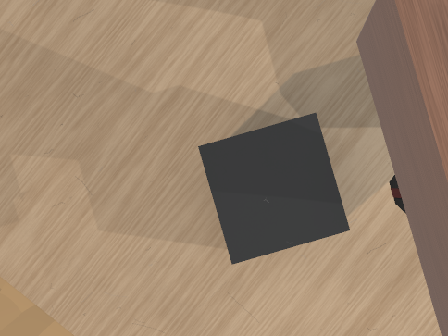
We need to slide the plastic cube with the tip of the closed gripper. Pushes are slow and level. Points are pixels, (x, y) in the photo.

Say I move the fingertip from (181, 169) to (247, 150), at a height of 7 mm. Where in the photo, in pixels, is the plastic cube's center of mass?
(275, 188)

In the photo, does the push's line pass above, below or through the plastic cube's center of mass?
Above it

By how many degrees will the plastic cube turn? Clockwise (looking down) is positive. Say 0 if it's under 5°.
21
